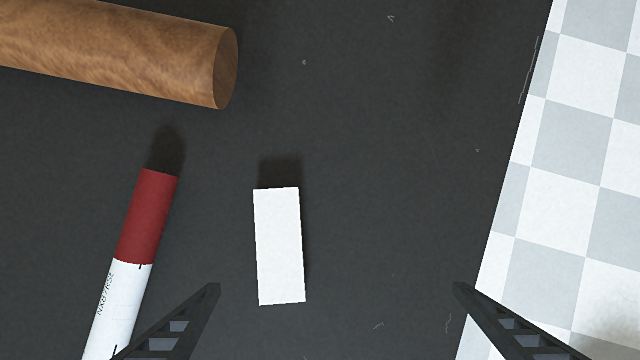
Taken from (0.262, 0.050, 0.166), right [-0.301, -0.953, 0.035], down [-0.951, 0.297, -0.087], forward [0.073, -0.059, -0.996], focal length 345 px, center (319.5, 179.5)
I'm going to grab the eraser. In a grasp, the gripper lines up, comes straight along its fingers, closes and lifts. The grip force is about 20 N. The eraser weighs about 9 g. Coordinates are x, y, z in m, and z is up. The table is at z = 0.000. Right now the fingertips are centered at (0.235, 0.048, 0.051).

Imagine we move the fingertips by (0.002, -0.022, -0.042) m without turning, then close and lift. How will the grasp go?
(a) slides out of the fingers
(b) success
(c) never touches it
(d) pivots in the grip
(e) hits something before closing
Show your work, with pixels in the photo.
Open fingertips: (290, 247) and (457, 247)
Their height above the table: 0.009 m
Way in: a finger hits the eraser at (284, 254).
Answer: e
